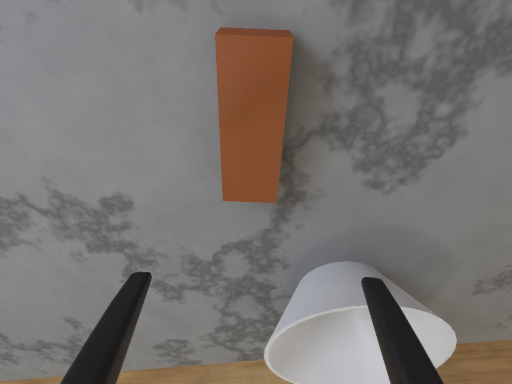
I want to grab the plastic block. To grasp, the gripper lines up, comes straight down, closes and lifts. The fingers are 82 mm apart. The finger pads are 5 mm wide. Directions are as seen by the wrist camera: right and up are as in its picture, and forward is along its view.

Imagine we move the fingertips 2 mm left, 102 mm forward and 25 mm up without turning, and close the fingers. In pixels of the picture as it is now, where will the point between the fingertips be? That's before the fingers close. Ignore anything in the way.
[253, 202]

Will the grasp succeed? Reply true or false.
false

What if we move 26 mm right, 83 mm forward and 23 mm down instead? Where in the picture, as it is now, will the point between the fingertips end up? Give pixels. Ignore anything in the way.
[293, 274]

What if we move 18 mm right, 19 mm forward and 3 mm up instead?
[294, 257]
